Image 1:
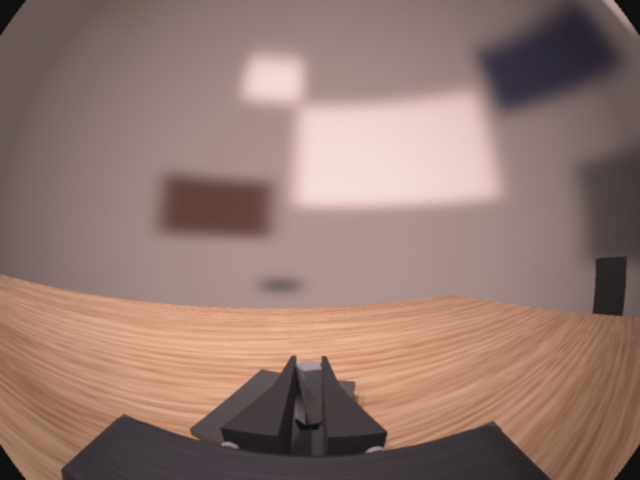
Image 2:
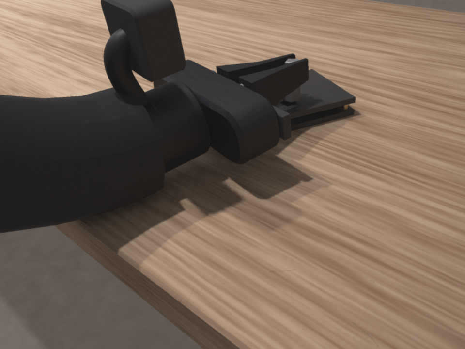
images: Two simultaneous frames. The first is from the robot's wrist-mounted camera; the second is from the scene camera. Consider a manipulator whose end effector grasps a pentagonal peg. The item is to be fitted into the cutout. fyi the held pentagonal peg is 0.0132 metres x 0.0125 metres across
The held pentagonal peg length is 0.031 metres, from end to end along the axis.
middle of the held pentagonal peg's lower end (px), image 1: x=309, y=418
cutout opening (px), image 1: x=308, y=422
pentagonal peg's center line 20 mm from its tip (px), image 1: x=309, y=385
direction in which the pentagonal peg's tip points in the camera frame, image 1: [0.00, 0.99, -0.17]
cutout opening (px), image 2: x=288, y=101
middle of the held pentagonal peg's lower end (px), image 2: x=290, y=99
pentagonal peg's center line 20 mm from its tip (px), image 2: x=292, y=74
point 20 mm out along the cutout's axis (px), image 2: x=289, y=77
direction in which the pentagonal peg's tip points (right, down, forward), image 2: [0.00, 0.85, 0.53]
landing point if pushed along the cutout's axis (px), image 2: x=290, y=101
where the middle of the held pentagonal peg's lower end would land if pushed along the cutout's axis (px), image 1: x=309, y=421
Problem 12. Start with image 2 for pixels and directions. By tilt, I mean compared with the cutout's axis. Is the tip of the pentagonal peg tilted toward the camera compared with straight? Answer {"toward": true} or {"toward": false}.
{"toward": true}
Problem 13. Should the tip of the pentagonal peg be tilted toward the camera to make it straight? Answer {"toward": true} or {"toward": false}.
{"toward": false}
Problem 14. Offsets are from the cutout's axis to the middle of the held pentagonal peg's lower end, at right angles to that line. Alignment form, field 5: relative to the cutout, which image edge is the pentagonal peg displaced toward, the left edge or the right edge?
Right edge
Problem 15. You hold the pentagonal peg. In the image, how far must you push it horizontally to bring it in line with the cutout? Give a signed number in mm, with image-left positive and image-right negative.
+1.3 mm
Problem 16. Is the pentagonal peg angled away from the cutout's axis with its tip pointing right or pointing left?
left
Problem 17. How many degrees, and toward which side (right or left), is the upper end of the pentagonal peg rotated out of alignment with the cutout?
4° to the right
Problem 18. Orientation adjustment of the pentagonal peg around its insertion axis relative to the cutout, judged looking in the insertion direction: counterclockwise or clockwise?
clockwise
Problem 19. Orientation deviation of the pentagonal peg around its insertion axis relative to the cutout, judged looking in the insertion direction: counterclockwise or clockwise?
counterclockwise
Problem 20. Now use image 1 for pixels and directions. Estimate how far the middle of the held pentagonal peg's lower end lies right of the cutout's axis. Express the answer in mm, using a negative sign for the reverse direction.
0.6
